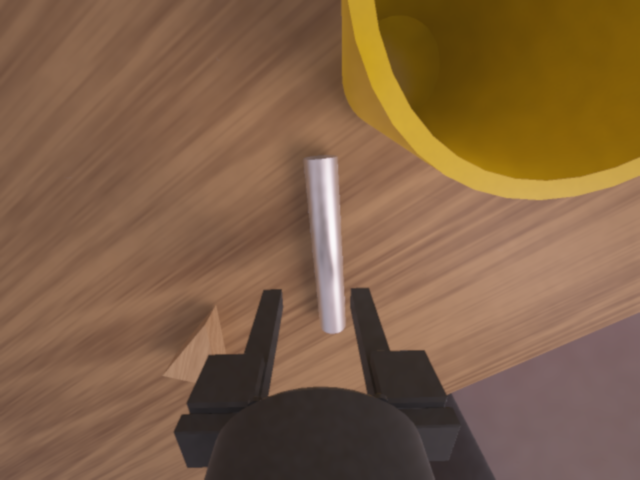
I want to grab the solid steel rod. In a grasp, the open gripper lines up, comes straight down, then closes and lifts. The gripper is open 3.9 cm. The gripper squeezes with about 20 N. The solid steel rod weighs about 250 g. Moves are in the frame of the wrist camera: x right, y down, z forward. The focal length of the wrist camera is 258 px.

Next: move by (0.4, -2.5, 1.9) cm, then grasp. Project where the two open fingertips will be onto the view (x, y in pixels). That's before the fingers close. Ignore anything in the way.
(292, 251) and (351, 250)

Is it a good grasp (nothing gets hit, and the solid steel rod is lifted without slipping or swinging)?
Yes

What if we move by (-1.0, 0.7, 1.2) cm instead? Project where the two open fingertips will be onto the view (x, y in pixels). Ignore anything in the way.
(270, 303) and (332, 302)

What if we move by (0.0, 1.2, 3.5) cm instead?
(290, 301) and (344, 300)

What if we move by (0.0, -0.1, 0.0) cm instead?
(283, 294) and (349, 292)

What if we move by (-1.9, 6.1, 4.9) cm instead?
(267, 361) and (317, 360)
